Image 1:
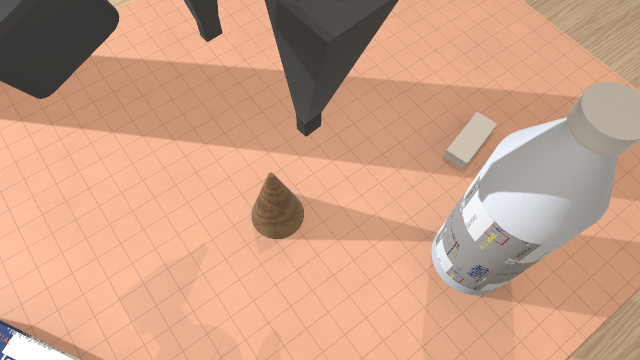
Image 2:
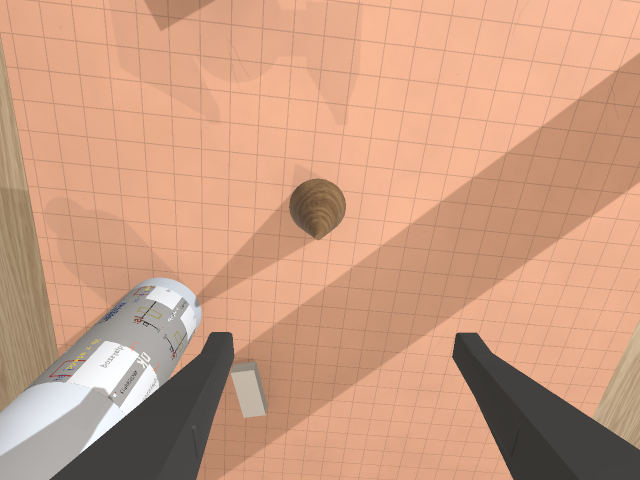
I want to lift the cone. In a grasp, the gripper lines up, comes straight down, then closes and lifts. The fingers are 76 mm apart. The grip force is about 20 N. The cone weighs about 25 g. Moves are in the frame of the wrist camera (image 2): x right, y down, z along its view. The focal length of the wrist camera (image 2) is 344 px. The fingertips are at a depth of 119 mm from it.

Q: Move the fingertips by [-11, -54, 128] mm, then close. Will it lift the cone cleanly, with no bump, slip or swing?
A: Yes.

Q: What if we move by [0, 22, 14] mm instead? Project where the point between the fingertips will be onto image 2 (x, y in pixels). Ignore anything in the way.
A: [341, 391]

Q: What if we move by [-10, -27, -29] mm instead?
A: [311, 276]

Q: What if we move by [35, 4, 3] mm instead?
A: [441, 354]
